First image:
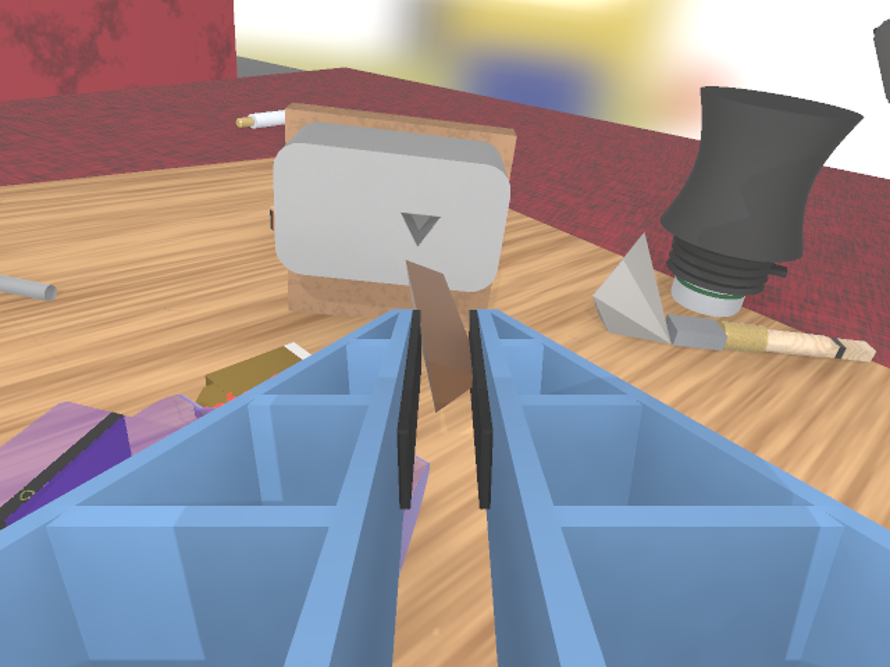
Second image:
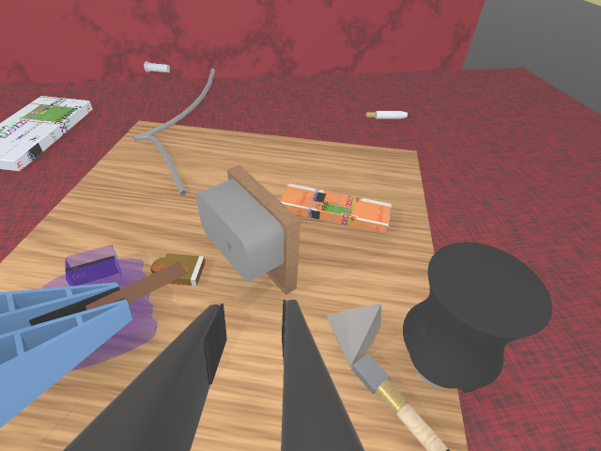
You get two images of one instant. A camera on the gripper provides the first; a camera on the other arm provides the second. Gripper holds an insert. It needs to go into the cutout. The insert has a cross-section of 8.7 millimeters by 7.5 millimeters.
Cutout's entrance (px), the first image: x=419, y=225
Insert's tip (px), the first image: x=420, y=277
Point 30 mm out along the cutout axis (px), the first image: x=414, y=277
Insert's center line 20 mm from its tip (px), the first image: x=429, y=313
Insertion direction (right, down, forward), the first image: [0.00, -0.51, 0.86]
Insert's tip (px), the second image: x=182, y=269
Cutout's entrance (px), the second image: x=227, y=244
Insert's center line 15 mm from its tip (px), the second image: x=156, y=282
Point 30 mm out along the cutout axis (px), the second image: x=178, y=268
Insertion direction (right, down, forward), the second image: [0.78, -0.40, 0.47]
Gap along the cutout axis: 28 mm
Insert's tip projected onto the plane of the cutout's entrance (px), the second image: x=229, y=246
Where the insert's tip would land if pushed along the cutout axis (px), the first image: x=424, y=229

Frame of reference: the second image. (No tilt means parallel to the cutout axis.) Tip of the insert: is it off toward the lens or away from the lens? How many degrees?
Away from the lens, 9°

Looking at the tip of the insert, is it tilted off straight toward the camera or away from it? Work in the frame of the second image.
Away

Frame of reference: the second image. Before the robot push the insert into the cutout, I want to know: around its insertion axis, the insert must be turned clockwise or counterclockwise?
Counterclockwise

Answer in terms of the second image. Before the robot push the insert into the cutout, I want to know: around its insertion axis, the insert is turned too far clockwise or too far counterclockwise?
Too far clockwise

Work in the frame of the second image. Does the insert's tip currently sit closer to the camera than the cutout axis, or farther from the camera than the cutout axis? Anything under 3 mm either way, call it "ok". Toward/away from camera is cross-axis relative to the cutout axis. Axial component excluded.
ok

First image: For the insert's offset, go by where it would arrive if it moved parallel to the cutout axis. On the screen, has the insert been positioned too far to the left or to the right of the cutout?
It has been positioned too far to the right.

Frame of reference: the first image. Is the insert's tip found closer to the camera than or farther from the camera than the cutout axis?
Farther

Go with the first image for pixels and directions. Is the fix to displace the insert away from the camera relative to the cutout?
No

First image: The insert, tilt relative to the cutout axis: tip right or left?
Left

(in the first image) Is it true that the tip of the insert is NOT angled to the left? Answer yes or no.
no
